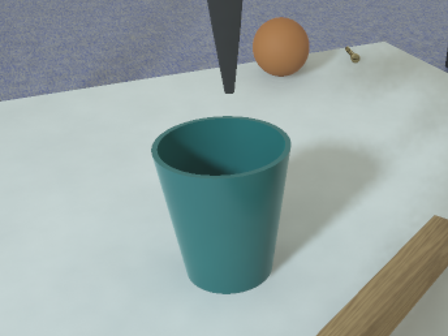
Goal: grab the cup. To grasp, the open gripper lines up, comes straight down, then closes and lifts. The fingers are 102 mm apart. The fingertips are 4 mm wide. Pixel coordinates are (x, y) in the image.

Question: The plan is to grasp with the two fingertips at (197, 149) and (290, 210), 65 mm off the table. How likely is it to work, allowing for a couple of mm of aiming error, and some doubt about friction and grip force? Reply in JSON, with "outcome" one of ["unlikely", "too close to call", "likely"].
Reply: {"outcome": "likely"}
